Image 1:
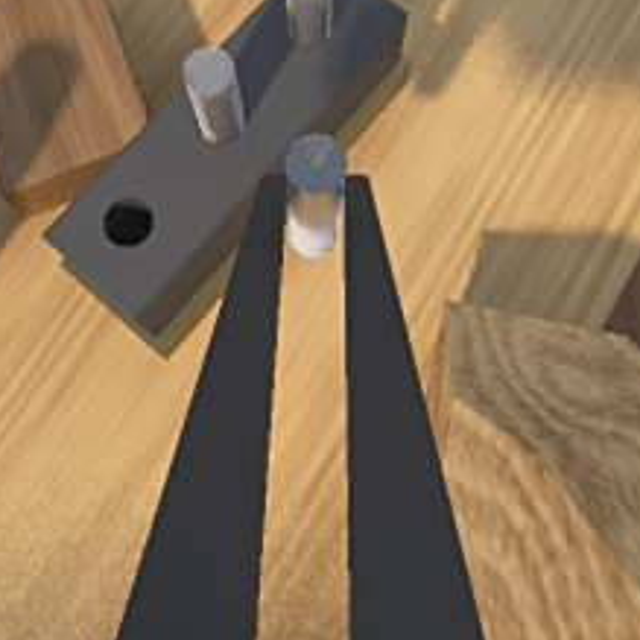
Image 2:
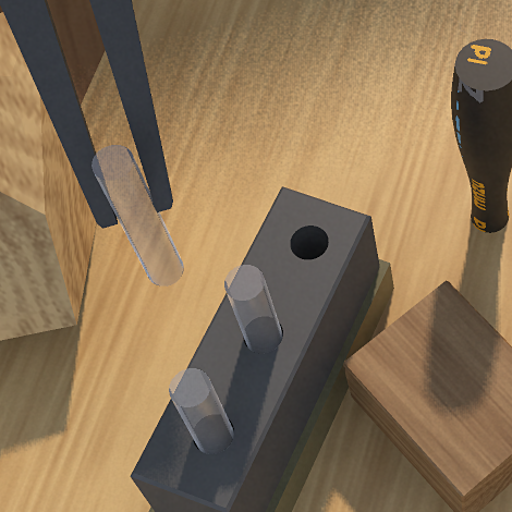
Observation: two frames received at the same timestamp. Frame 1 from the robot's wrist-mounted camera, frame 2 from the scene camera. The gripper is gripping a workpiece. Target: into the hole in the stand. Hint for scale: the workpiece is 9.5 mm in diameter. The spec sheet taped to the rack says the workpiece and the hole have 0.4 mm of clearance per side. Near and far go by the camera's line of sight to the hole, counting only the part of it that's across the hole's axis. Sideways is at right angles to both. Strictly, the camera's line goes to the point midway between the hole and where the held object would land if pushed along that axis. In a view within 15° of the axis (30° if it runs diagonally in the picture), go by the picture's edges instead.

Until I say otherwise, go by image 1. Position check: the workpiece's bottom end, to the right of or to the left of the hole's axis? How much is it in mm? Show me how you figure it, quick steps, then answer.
Leading end at [312, 234], hole at [128, 222]
Gap along the axis ≈ 2.6 mm
Pushed straight in, it lands at [312, 237]
Its miss has a component of 184.7 px to the right
Scale that way ≈ 4.96 px/mm
Offset = 184.7 / 4.96 = 37.2 mm
So: Right, 37.2 mm
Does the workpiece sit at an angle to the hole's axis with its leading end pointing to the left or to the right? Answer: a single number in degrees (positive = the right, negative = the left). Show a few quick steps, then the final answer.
Leading end at [312, 234]
50 mm back along its center line: [315, 172]
If it were straight, that would be at [311, 170]
The difference has a component of 4.4 px to the right
At about 6.38 px/mm, that's 4.4 / 6.38 = 0.7 mm
Its top leans asin(0.7 / 50) = 1° that way, so its leading end points to the left
So: -1
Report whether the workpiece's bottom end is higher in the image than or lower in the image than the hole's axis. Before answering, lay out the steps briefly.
Leading end at [312, 234], hole at [128, 222]
Gap along the axis ≈ 2.6 mm
Pushed straight in, it lands at [312, 237]
Its miss has a component of 14.3 px toward the bottom of the picture
Scale that way ≈ 4.91 px/mm
Offset = 14.3 / 4.91 = 2.9 mm
So: Lower
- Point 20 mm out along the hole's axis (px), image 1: [111, 199]
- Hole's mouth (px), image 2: [309, 242]
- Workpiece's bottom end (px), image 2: [166, 271]
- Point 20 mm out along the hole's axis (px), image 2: [300, 206]
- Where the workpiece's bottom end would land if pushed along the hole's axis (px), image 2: [168, 275]
